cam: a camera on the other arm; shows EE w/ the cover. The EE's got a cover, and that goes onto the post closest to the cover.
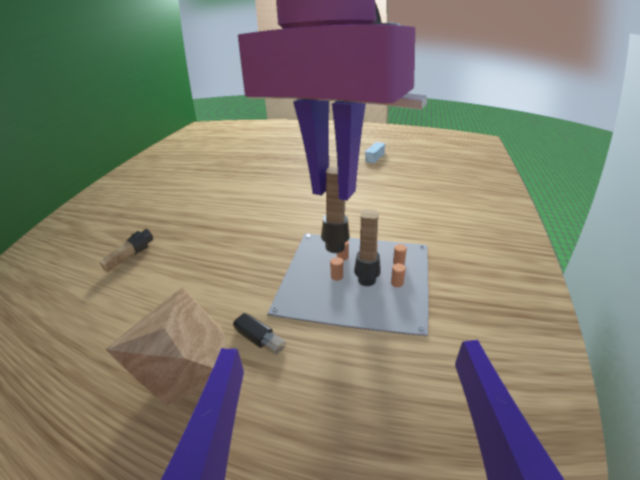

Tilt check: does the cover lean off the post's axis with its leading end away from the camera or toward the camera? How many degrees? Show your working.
Leading end at [335, 247]
50 mm back along its center line: [335, 193]
If it were straight, that would be at [333, 194]
The difference has a component of 0.6 px away from the camera
At about 0.63 px/mm, that's 0.6 / 0.63 = 1.0 mm
Its tail end leans asin(1.0 / 50) = 1° that way, so its leading end points toward the camera
So: toward, 1°

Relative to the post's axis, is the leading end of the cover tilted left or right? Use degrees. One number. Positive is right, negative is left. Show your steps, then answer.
Leading end at [335, 247]
50 mm back along its center line: [335, 193]
If it were straight, that would be at [333, 194]
The difference has a component of 2.7 px right
At about 1.34 px/mm, that's 2.7 / 1.34 = 2.0 mm
Its tail end leans asin(2.0 / 50) = 2° that way, so its leading end points left
So: -2

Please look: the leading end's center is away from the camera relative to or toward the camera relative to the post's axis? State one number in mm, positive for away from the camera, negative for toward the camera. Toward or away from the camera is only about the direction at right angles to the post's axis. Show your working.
Leading end at [335, 247], post at [336, 260]
Gap along the axis ≈ 16.4 mm
Pushed straight on, it lands at [335, 263]
Its miss has a component of 2.0 px toward the camera
Scale that way ≈ 0.74 px/mm
Offset = 2.0 / 0.74 = 2.7 mm
So: -2.7

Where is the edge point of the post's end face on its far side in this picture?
[336, 257]

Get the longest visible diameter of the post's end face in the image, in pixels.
12 px

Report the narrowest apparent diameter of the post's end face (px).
7 px

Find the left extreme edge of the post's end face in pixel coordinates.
[330, 261]

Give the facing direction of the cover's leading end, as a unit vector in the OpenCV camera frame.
[0.01, 0.82, 0.57]

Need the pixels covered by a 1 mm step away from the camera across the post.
0.7
